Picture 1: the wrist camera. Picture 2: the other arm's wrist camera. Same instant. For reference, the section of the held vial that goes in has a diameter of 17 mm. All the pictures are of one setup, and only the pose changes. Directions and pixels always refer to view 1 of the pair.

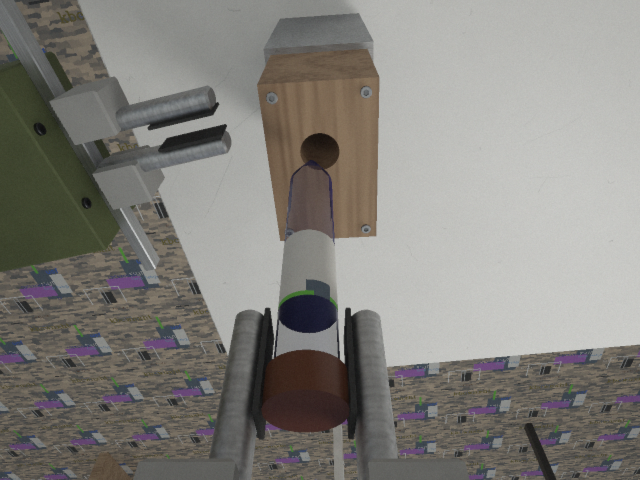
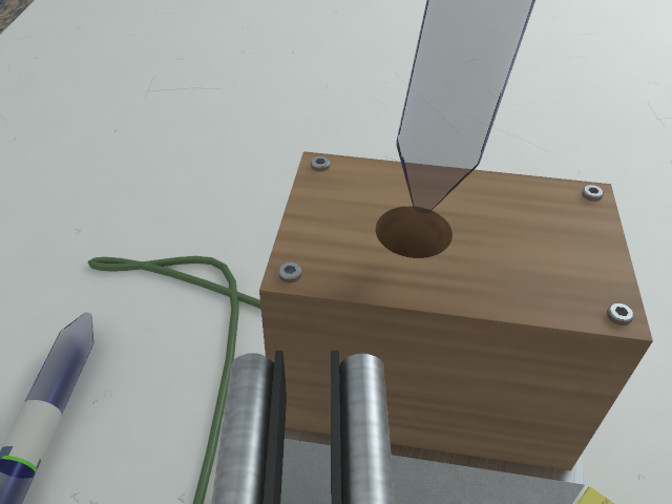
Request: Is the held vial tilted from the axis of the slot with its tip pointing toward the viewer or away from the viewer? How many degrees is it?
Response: Toward, 5°
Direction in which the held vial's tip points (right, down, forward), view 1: [-0.01, -0.66, 0.75]

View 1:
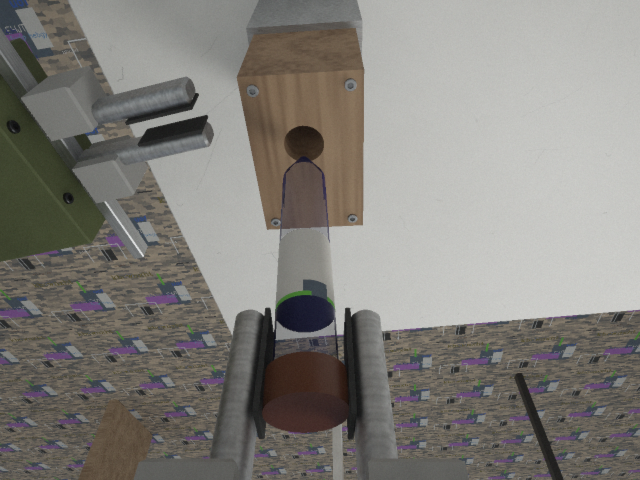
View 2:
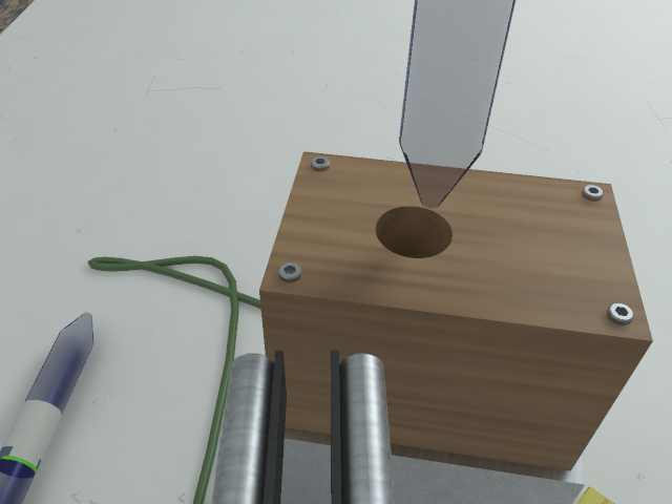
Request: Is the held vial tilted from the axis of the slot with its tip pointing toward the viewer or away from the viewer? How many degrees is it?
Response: 0°
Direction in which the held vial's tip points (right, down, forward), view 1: [-0.04, -0.67, 0.74]

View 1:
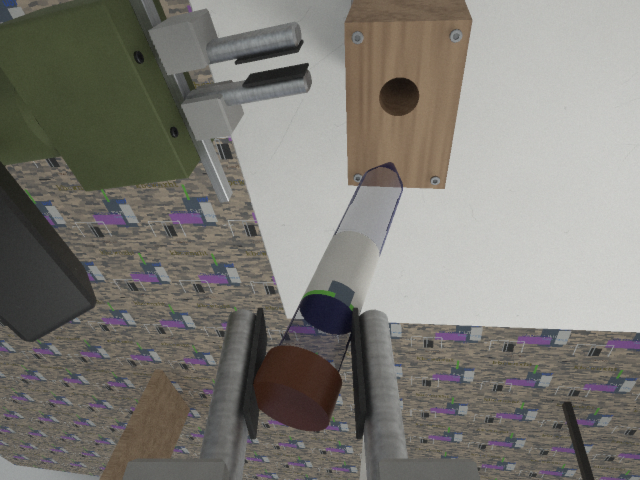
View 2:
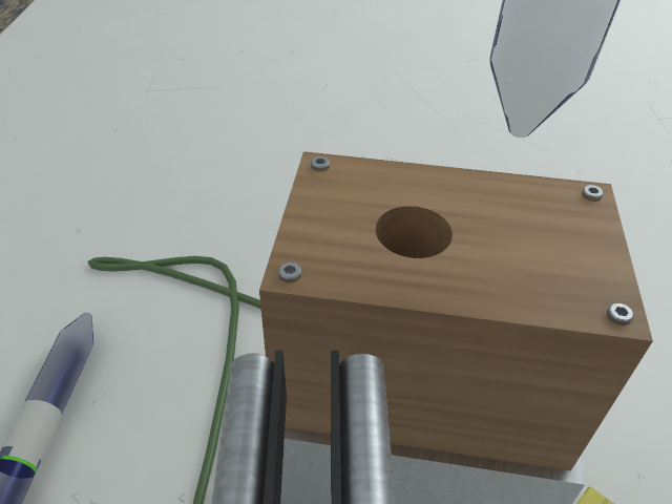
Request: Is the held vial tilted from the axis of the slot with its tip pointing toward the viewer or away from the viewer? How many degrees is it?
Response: Away, 1°
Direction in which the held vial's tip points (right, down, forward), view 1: [0.33, -0.64, 0.70]

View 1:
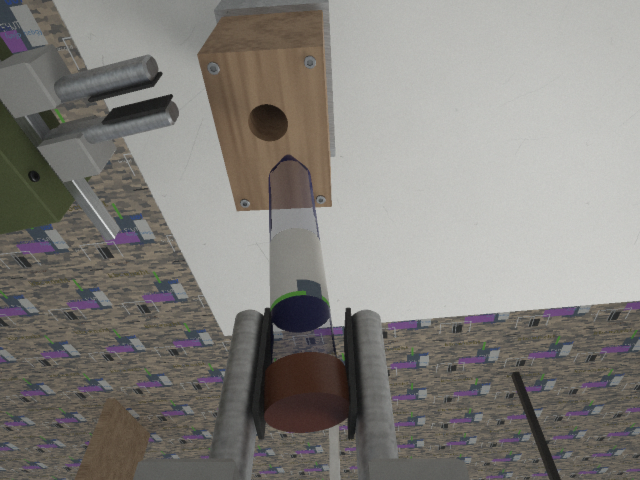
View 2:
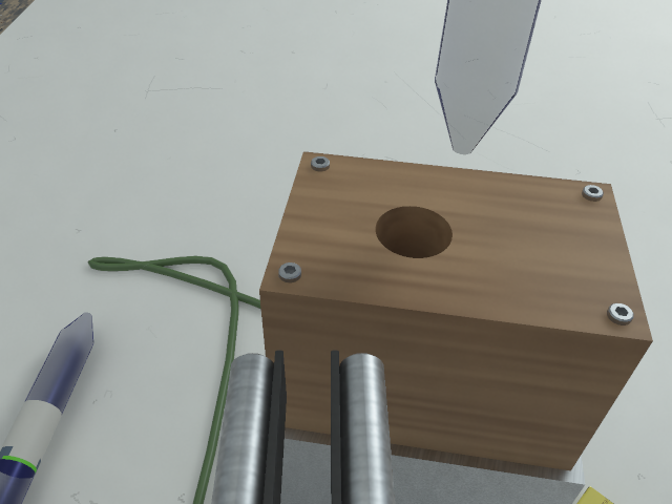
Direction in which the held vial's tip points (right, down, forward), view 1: [-0.10, -0.68, 0.73]

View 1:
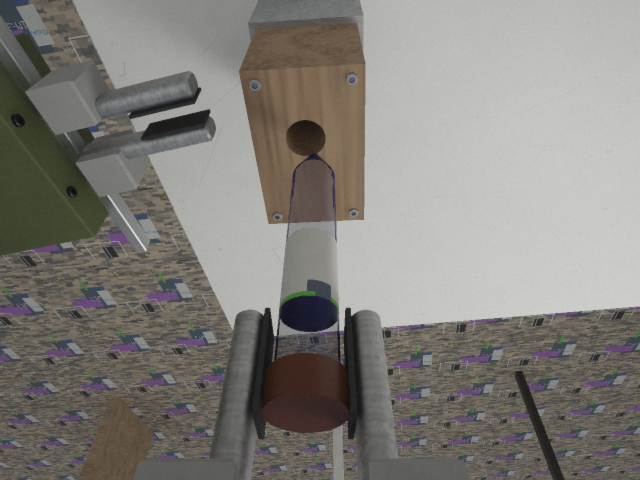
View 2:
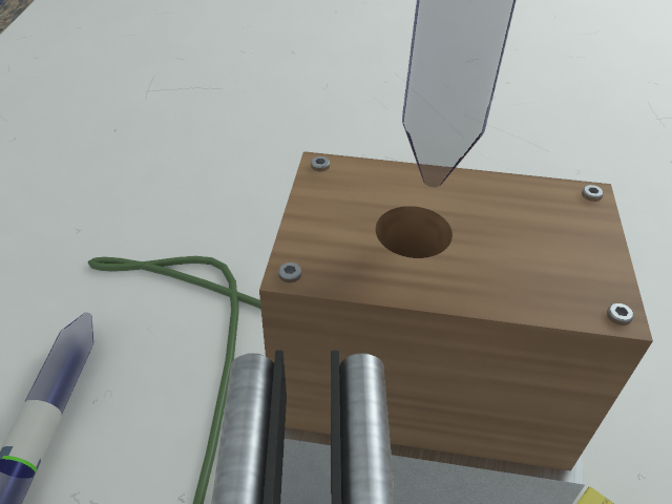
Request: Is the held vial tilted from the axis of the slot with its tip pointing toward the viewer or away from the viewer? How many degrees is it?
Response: Toward, 1°
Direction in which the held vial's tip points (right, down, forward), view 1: [0.01, -0.69, 0.73]

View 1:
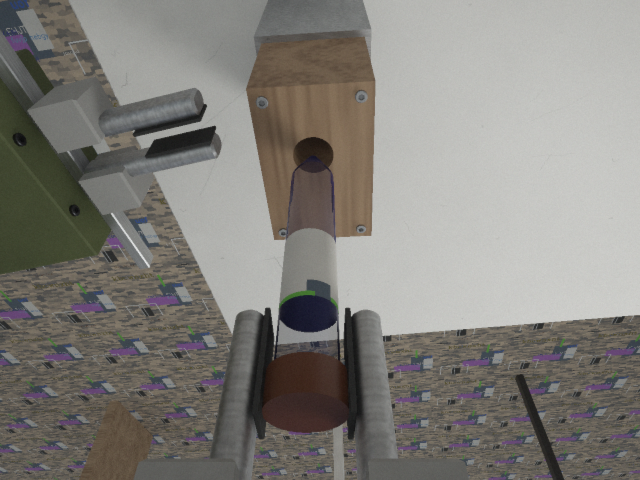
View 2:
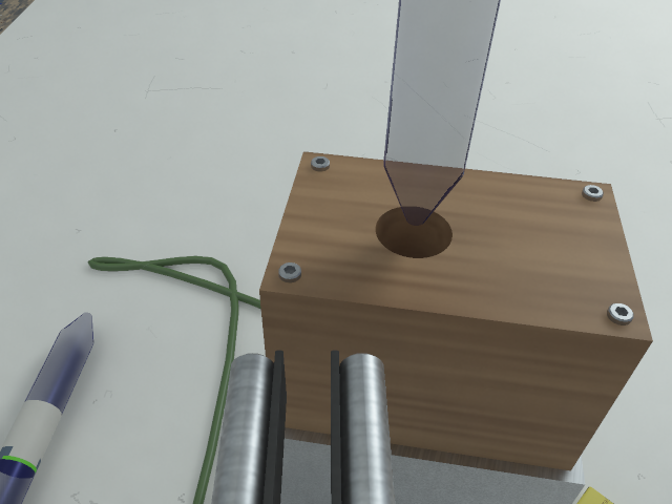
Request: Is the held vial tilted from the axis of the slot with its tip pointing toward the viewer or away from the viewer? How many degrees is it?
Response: 0°
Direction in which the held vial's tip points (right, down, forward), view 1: [0.00, -0.68, 0.74]
